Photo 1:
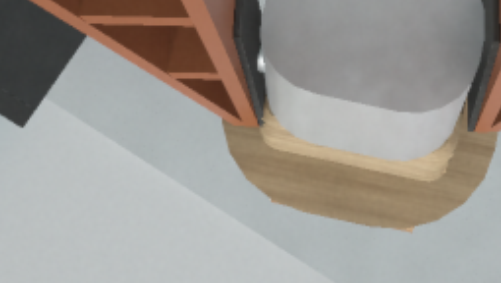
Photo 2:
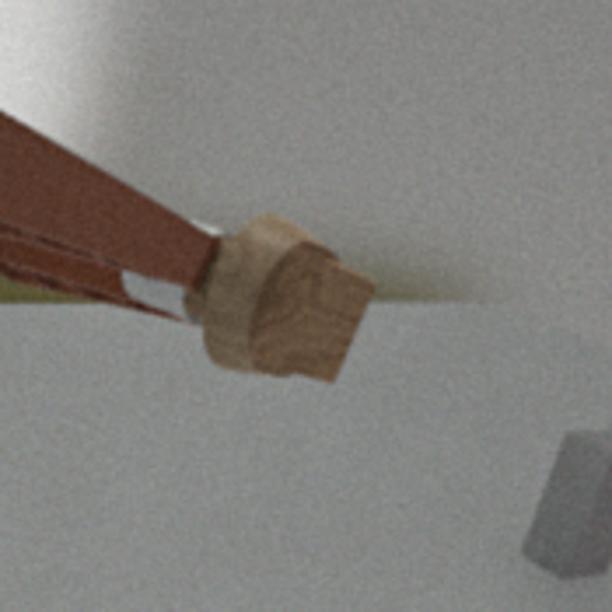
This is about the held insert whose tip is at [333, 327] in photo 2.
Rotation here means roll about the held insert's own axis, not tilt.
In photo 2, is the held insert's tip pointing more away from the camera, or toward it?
toward
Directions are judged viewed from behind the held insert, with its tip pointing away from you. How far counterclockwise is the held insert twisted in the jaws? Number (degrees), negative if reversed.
-11
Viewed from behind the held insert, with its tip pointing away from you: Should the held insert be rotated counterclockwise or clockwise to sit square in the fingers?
counterclockwise
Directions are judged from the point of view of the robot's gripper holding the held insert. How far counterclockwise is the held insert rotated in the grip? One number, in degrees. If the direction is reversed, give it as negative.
-11
